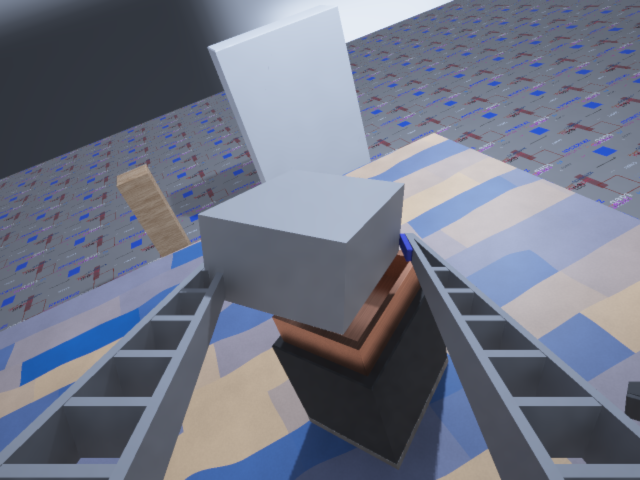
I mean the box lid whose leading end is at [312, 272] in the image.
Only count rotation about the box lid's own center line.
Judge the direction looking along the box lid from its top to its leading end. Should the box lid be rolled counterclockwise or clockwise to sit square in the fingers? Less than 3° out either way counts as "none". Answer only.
Counterclockwise
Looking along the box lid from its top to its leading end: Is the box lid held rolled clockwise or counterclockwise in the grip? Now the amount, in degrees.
Clockwise, 26°
